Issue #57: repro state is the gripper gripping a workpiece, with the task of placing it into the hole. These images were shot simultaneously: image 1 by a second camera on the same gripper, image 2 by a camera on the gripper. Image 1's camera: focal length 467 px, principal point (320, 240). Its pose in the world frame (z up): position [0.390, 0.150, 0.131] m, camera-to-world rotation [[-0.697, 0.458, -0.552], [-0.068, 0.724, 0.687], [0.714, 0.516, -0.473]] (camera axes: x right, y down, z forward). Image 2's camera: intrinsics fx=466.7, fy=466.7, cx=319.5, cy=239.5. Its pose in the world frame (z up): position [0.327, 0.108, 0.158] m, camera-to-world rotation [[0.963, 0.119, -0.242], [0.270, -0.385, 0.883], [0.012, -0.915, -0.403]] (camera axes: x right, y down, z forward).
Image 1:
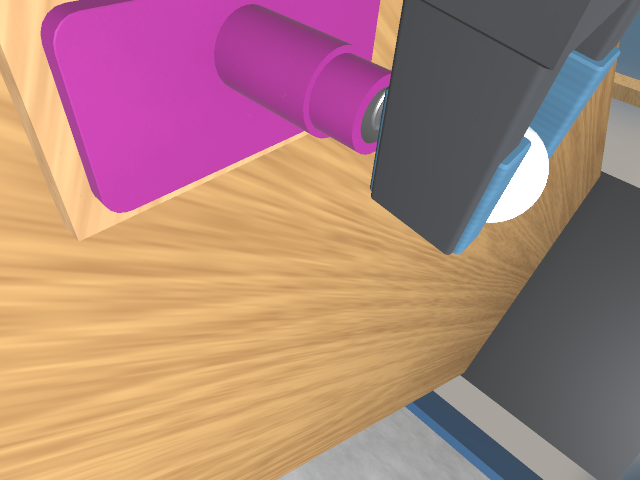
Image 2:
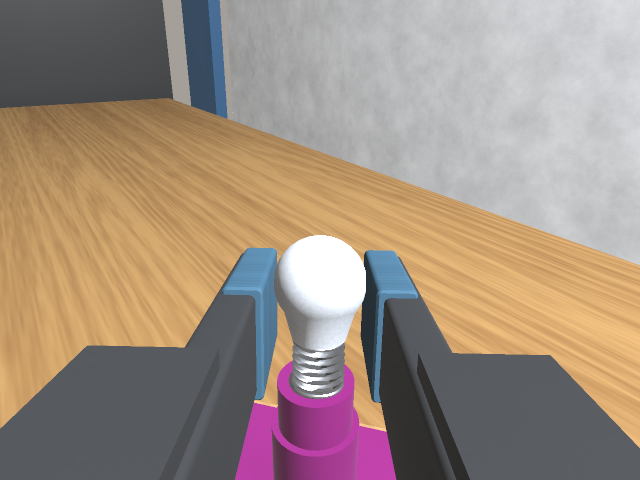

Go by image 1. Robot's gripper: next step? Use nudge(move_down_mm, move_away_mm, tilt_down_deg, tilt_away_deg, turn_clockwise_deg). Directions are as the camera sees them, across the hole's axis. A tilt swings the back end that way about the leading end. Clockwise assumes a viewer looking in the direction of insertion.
nudge(3.5, 4.6, -7, -6, 0)
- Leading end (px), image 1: (388, 103)
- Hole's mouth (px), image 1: (380, 115)
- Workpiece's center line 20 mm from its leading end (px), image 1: (456, 147)
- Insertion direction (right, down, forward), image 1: [-0.71, -0.52, 0.47]
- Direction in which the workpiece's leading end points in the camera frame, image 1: [-0.72, -0.61, 0.34]
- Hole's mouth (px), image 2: (315, 379)
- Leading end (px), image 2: (317, 385)
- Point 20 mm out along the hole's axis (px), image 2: (316, 318)
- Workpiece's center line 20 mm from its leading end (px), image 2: (319, 315)
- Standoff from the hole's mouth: 3.1 mm
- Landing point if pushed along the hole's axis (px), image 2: (317, 394)
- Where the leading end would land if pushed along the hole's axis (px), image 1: (378, 98)
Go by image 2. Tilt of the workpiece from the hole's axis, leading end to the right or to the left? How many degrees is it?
0 degrees
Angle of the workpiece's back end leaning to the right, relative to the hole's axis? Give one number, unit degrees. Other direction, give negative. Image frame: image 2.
0
